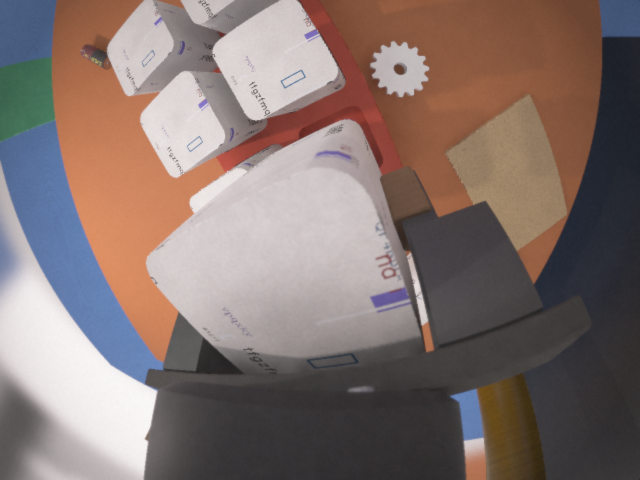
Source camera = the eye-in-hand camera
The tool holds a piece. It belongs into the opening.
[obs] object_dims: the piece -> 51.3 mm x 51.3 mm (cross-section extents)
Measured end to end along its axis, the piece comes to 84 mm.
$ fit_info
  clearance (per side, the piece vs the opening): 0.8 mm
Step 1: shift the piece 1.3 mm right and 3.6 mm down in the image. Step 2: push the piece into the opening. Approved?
No. That move goes the wrong way. Move the piece 1.3 mm right and 3.6 mm up in the image. Then push it straight in.
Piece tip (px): [328, 185]
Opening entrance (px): [340, 147]
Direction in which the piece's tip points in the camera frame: [0.16, -0.52, 0.84]
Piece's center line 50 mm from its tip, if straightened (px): [310, 239]
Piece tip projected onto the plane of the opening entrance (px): [339, 152]
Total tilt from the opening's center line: 0 deg
